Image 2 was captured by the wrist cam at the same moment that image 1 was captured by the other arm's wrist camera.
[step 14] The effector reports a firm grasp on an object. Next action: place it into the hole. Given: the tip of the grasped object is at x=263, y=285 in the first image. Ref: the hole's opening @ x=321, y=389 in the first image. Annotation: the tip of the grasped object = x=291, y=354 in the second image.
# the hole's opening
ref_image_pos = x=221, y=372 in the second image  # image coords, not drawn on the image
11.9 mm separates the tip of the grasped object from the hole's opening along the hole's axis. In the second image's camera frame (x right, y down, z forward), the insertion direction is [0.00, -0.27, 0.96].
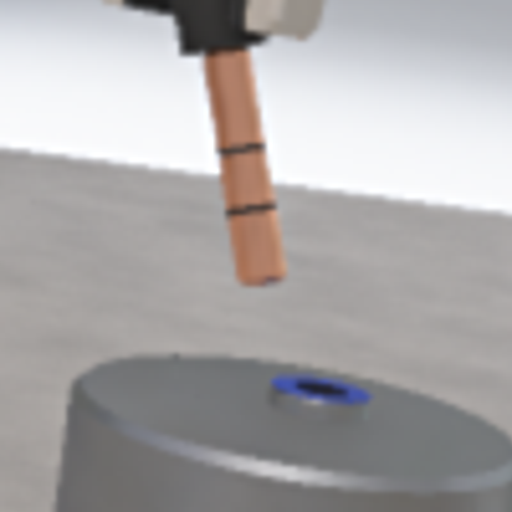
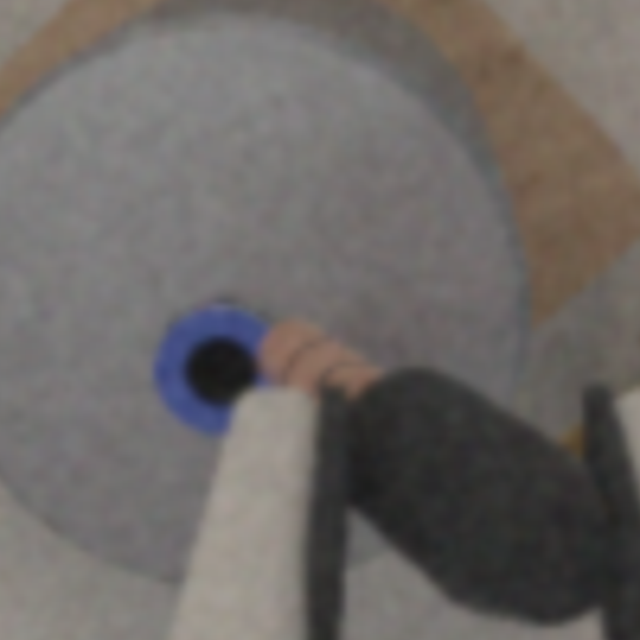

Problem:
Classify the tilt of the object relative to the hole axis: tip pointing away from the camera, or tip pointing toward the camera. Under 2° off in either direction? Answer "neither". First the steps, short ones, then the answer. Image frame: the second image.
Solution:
Tip at x=291, y=354
50 mm back along its center line: x=525, y=537
If it were straight, that would be at x=242, y=598
The difference has a component of 110.8 px toward the camera
At about 16.02 px/mm, that's 110.8 / 16.02 = 6.9 mm
Its back end leans asin(6.9 / 50) = 8° that way, so its tip points away from the camera
So: Away
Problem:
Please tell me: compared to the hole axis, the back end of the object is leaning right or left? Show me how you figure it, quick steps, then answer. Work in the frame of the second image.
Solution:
Tip at x=291, y=354
50 mm back along its center line: x=525, y=537
If it were straight, that would be at x=242, y=598
The difference has a component of 258.2 px right
At about 17.42 px/mm, that's 258.2 / 17.42 = 14.8 mm
Its back end leans asin(14.8 / 50) = 17° that way, so its tip points left
So: Right
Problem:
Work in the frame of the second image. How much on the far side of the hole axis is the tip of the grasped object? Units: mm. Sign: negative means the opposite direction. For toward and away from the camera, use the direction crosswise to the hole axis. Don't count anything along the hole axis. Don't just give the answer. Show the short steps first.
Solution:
The second image: tip at x=291, y=354, hole at x=221, y=372
The first image: tip at x=263, y=285, hole at x=321, y=389
Let g be the gap along the axis, d the offset away from the second image's camera, and s the offset to the right in the second image
s ≈ 5.5 mm
In the second image it looks -3.2 mm out along the axis: 0.3 g + 0.95 d - 0.05 s = -3.2
In the first image it looks 11.5 mm out along the axis: 0.98 g + 0.14 d + 0.16 s = 11.5
Solving: g = 11.8 mm, d = -6.8 mm
So: -6.8
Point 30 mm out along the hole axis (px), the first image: x=354, y=152
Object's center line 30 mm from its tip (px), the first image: x=224, y=48
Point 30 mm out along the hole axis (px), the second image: x=183, y=486
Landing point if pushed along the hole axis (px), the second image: x=299, y=318
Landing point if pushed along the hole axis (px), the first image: x=250, y=378
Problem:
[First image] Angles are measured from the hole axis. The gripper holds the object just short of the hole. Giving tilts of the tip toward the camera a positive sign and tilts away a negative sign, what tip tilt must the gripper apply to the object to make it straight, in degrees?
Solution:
-8°
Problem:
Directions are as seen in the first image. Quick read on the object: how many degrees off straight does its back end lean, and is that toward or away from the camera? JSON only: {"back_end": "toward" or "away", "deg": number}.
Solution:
{"back_end": "away", "deg": 8}
